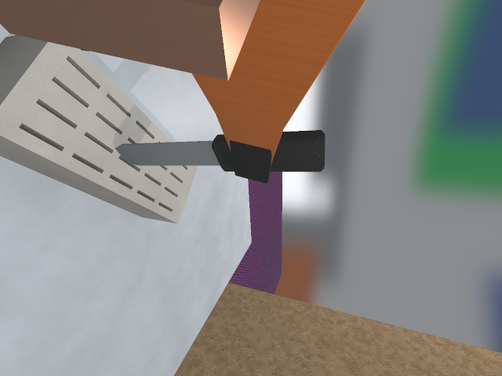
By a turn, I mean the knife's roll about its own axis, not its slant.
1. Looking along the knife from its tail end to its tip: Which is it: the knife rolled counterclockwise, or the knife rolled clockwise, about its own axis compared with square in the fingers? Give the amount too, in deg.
14.3° clockwise
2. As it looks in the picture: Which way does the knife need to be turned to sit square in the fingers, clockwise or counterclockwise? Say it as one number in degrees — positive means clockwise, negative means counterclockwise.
-14.3
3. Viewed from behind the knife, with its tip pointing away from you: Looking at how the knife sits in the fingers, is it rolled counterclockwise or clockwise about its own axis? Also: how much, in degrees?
14.3° clockwise
